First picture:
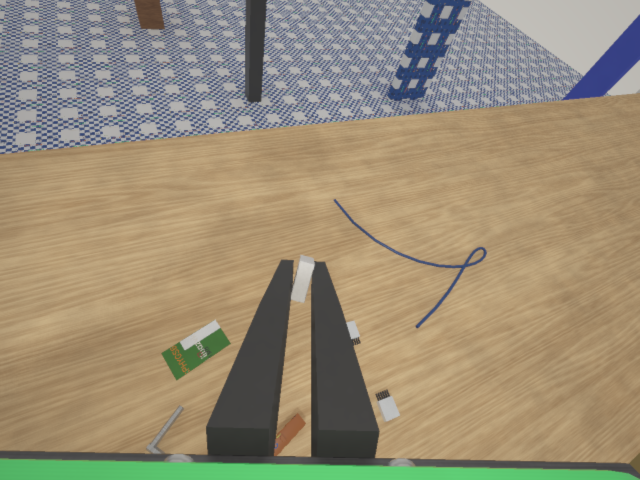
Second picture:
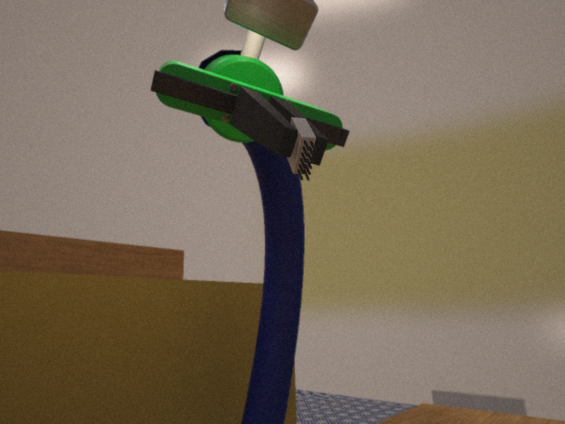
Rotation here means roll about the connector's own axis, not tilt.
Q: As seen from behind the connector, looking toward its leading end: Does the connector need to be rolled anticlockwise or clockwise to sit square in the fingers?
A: Anticlockwise
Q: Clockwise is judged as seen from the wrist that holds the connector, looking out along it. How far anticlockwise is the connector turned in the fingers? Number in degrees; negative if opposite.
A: -12
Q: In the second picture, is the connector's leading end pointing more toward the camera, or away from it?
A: Toward
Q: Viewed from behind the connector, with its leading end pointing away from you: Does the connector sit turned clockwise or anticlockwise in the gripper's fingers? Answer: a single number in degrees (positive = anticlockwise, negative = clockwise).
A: -12
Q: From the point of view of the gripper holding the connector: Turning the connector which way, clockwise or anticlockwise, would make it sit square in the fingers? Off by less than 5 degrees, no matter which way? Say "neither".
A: Anticlockwise
